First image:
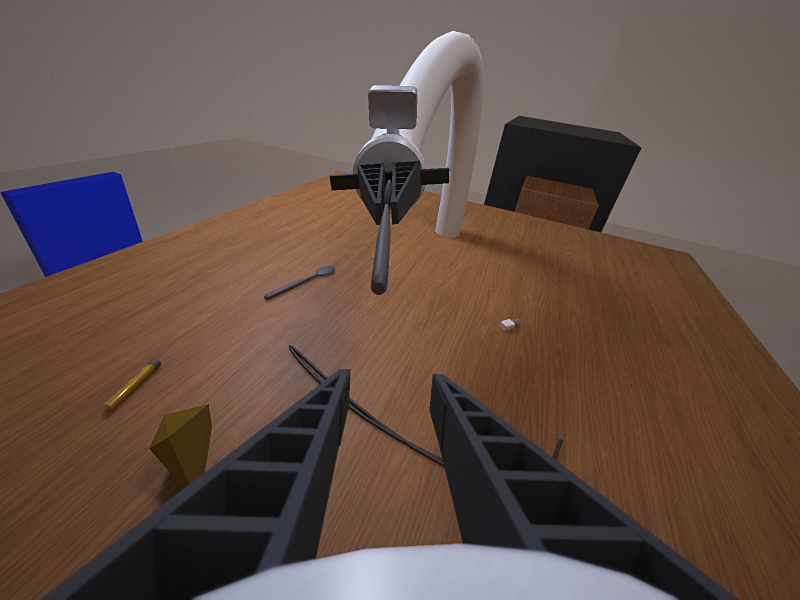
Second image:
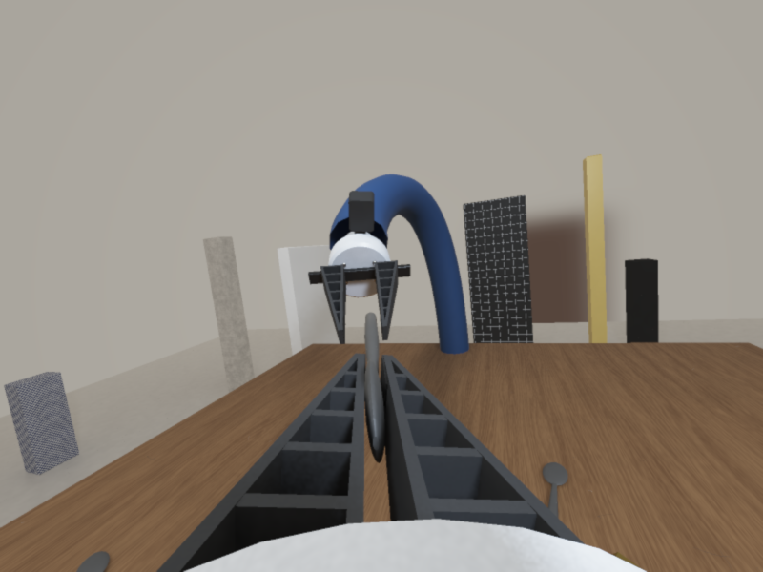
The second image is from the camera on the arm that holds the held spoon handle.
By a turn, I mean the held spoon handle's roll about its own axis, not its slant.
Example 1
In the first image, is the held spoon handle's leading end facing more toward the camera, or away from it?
Toward
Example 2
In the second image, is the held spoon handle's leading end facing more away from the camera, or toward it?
Away
